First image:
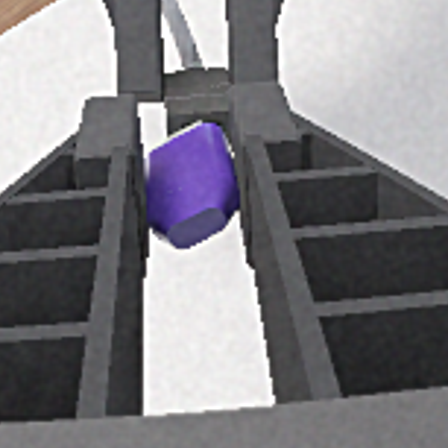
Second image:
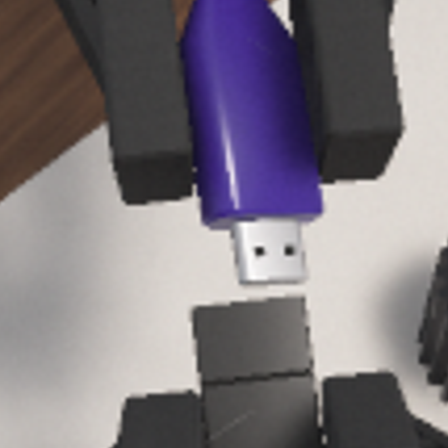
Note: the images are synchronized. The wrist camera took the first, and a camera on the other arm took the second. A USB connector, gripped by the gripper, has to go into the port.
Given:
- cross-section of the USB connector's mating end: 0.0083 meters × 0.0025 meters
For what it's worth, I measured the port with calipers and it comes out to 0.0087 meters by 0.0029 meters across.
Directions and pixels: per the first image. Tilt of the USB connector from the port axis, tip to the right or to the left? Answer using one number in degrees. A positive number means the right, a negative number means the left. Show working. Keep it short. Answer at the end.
Tip at (183, 136)
30 mm back along its center line: (195, 218)
If it were straight, that would be at (190, 218)
The difference has a component of 5.1 px to the right
At about 7.29 px/mm, that's 5.1 / 7.29 = 0.7 mm
Its tail end leans asin(0.7 / 30) = 1° that way, so its tip points to the left
Answer: -1
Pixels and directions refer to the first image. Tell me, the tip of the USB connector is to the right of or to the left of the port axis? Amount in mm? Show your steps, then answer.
Tip at (183, 136), port at (202, 130)
Gap along the axis ≈ 2.0 mm
Pushed straight in, it lands at (183, 131)
Its miss has a component of 19.3 px to the left
Scale that way ≈ 5.97 px/mm
Offset = 19.3 / 5.97 = 3.2 mm
Answer: left, 3.2 mm
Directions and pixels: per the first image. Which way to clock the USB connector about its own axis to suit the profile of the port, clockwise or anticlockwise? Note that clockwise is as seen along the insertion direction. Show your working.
Across its tip, its midline runs from (162, 147) to (205, 124)
Matched to the port, that would run from (159, 138) to (208, 134)
So it's rolled about 24° anticlockwise
Answer: clockwise
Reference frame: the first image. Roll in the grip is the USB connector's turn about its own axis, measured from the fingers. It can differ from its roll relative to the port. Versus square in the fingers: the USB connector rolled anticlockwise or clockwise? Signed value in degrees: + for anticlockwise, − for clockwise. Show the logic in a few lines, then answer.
Across its tip, its midline runs from (162, 147) to (205, 124)
Square in the fingers, that would run from (159, 138) to (208, 134)
So it's rolled about 24° anticlockwise
Answer: 24
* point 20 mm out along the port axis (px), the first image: (209, 180)
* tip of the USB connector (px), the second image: (274, 283)
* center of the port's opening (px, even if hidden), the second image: (246, 305)
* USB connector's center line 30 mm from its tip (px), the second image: (232, 26)
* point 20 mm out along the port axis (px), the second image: (223, 128)
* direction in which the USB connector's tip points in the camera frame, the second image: [0.14, 0.99, 0.03]
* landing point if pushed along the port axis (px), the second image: (276, 301)
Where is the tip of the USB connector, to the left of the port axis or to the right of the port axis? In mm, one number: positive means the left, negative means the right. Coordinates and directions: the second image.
-3.2
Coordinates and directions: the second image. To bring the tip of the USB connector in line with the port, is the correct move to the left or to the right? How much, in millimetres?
left, 3.2 mm
